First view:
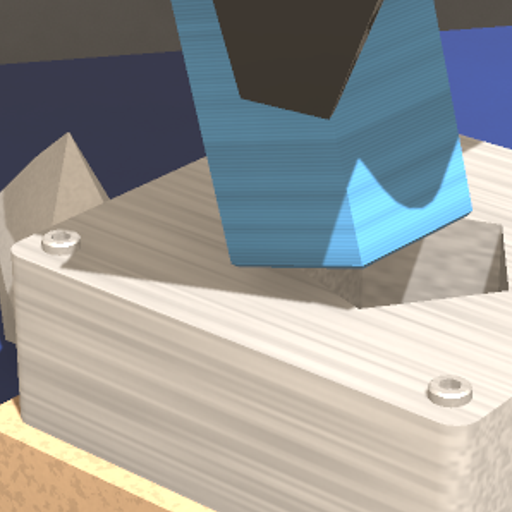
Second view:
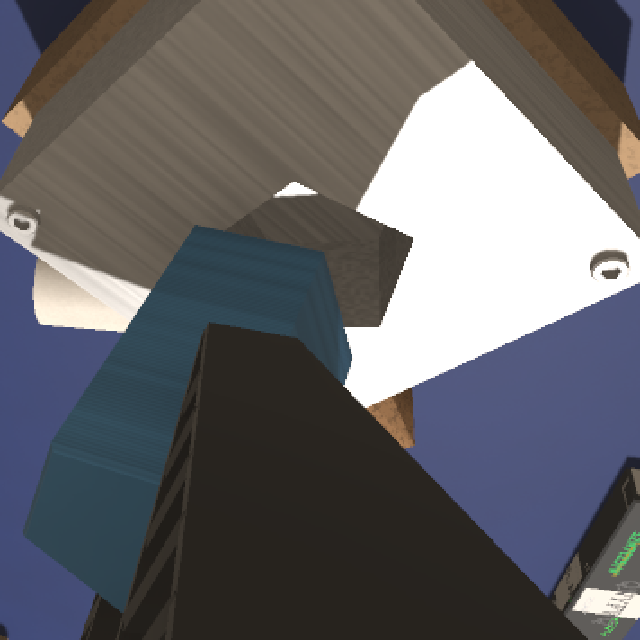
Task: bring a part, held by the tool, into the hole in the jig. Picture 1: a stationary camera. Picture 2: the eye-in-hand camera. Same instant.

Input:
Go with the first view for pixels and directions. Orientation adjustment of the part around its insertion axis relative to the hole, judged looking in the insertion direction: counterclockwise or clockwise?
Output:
clockwise
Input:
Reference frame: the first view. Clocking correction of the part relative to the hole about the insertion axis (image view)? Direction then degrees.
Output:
CW 26 deg
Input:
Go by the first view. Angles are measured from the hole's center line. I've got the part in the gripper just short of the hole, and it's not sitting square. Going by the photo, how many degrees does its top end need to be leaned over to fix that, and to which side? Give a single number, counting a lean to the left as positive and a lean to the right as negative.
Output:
-12°
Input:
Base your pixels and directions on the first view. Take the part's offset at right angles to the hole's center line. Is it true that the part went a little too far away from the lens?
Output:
No
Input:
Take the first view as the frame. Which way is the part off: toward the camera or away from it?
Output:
Toward the camera, 4.6 mm.
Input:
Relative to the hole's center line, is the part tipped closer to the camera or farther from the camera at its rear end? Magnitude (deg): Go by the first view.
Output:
Farther, 6°
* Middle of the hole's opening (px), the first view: (401,253)
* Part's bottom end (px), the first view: (349,230)
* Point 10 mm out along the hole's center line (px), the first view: (403,182)
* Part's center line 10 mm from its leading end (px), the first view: (333,155)
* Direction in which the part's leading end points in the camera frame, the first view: [0.19, 0.93, 0.30]
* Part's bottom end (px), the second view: (256,306)
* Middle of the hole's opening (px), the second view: (308,268)
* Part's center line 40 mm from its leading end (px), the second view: (150,525)
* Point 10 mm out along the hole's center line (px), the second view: (304,317)
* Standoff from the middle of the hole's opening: 5.4 mm
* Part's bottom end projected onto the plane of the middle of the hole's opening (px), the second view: (259,280)
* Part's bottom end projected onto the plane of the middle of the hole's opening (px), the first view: (348,268)
